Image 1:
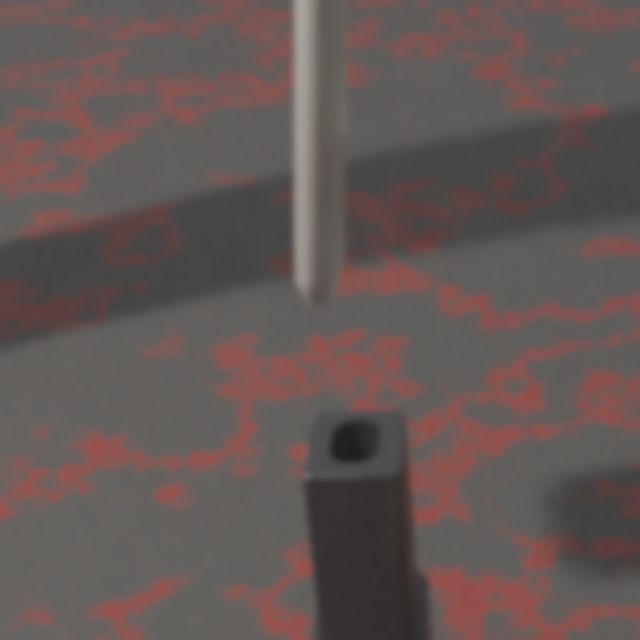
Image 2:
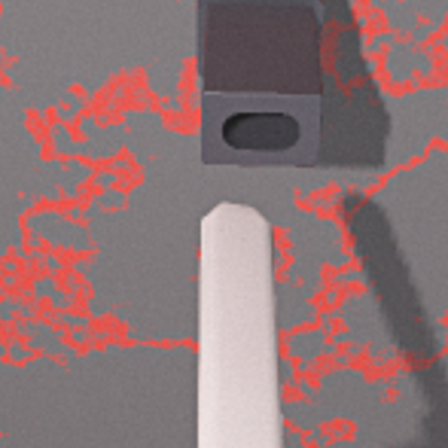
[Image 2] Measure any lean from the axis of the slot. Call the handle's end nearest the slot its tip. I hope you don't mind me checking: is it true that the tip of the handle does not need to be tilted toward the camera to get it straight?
Yes
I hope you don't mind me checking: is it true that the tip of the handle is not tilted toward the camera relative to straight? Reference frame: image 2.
No
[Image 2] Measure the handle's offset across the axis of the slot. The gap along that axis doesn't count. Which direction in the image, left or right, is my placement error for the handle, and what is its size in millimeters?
Left, 4.5 mm
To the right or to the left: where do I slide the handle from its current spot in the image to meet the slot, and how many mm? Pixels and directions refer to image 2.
To the right, 4.5 mm
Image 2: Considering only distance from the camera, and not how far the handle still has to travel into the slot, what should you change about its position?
Move it farther from the camera
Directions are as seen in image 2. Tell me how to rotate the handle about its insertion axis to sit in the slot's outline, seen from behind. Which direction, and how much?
Counterclockwise, 12 degrees
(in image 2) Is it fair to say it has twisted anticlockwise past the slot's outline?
No
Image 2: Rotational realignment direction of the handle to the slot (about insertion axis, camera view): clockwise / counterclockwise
counterclockwise
